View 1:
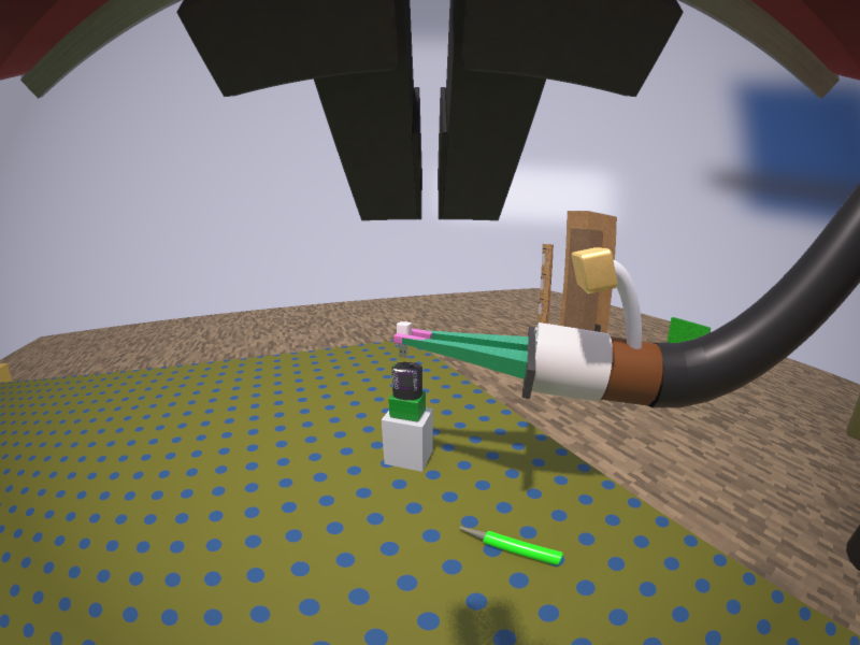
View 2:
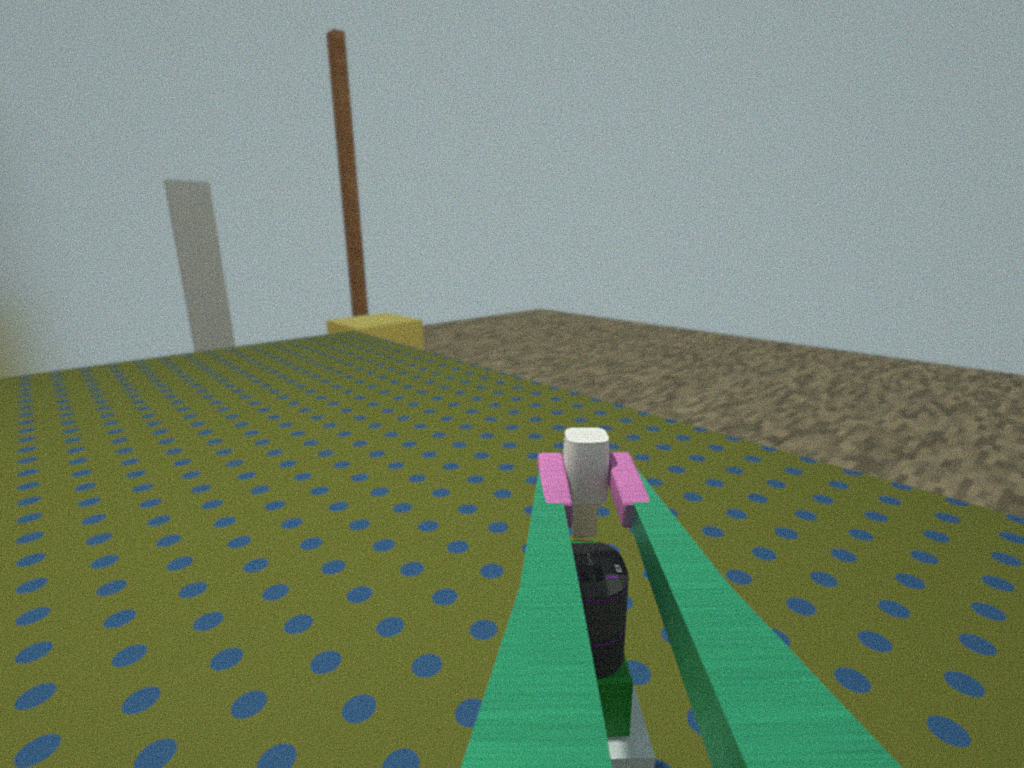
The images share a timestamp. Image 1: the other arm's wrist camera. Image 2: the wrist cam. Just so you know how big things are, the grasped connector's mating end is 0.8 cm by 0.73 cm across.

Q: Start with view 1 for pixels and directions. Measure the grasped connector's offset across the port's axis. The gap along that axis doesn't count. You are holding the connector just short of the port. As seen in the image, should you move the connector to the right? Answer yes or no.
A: Yes
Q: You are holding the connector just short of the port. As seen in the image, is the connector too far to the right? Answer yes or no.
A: No
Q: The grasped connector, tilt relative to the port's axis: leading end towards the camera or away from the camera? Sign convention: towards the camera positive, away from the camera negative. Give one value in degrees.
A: 0.0
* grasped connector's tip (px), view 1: (404, 356)
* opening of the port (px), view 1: (411, 366)
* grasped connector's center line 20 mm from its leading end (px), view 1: (404, 335)
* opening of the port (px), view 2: (592, 573)
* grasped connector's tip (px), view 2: (583, 531)
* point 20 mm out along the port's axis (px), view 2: (594, 514)
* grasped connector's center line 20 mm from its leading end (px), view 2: (585, 471)
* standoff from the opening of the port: 1.09 cm
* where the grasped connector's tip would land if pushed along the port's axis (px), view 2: (582, 561)
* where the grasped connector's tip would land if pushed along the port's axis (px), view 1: (404, 367)
